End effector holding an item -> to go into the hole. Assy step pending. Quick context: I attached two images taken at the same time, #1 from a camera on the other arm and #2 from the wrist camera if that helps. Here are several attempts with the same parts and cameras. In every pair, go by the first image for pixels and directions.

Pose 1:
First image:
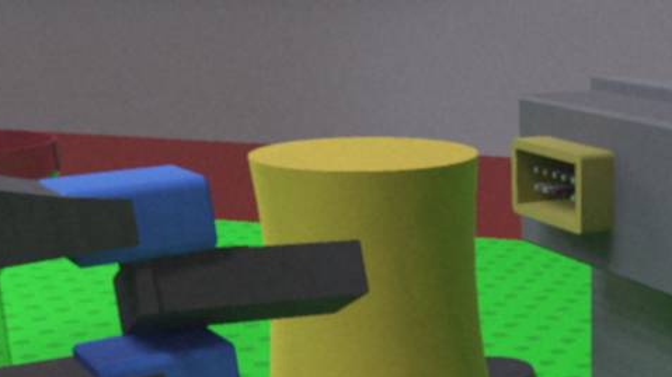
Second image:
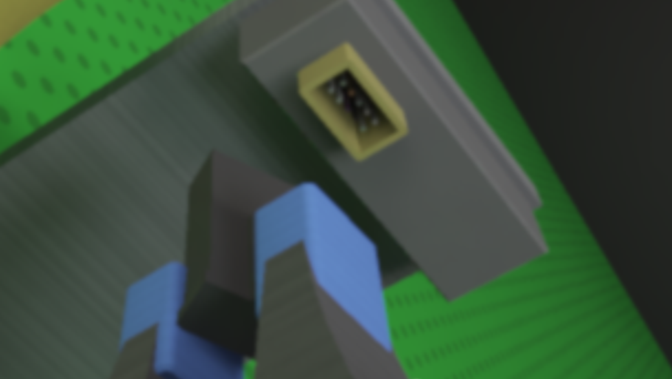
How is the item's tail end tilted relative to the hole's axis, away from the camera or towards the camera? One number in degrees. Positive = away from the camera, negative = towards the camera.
1.8
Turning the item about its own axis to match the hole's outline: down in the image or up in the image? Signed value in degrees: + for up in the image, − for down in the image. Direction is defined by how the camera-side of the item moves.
-24.5

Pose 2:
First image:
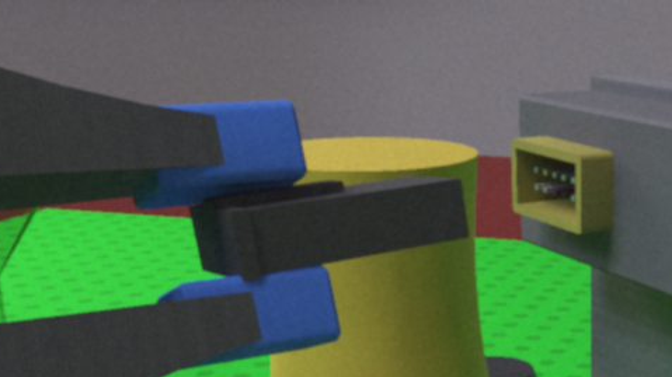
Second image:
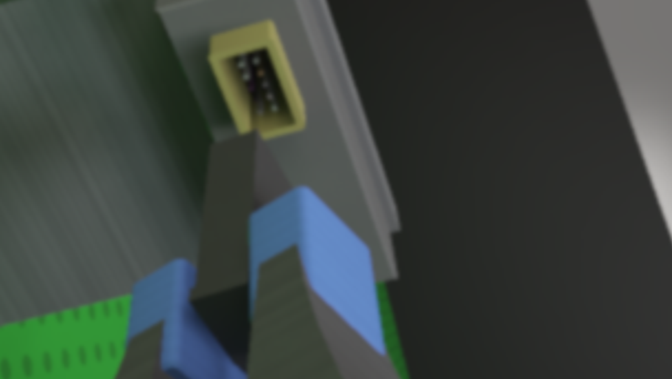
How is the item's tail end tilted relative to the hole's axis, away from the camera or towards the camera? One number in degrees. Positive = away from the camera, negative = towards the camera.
0.1
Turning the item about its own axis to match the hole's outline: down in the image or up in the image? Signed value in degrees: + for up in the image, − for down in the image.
-7.6
